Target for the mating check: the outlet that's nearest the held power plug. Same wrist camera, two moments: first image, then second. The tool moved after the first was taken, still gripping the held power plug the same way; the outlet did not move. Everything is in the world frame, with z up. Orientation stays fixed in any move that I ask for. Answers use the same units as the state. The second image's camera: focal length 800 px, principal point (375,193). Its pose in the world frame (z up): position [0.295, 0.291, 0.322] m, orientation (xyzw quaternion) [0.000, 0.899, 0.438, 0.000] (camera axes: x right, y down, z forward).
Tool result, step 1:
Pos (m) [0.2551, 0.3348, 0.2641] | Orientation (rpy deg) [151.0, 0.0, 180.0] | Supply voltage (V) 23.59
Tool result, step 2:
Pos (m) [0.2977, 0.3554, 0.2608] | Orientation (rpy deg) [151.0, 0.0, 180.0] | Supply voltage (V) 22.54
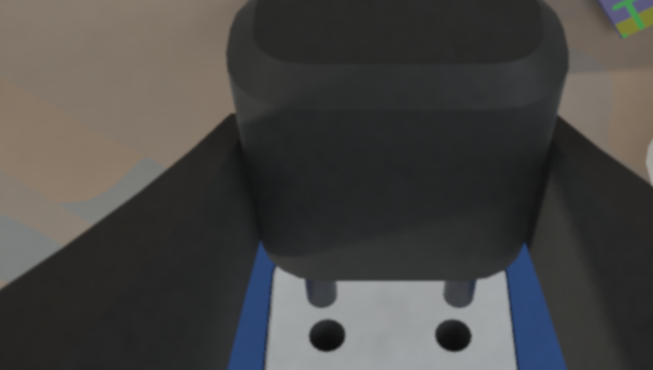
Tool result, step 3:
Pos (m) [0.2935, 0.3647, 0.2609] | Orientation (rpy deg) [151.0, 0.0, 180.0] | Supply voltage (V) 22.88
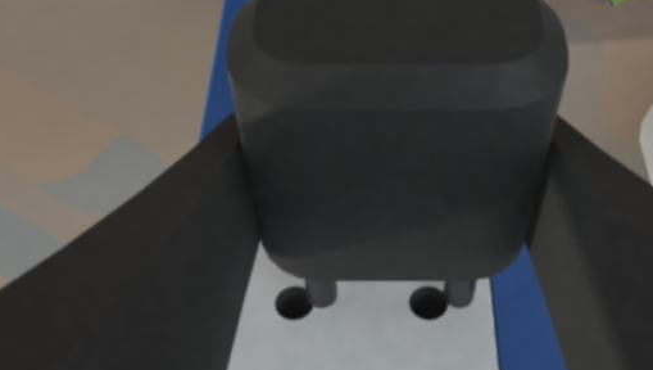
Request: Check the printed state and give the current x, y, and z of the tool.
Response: [0.2935, 0.3647, 0.2609]

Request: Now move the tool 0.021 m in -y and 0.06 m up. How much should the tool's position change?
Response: [0.0000, -0.0210, 0.0600]

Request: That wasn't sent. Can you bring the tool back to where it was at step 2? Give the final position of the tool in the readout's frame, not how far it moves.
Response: [0.2977, 0.3554, 0.2608]
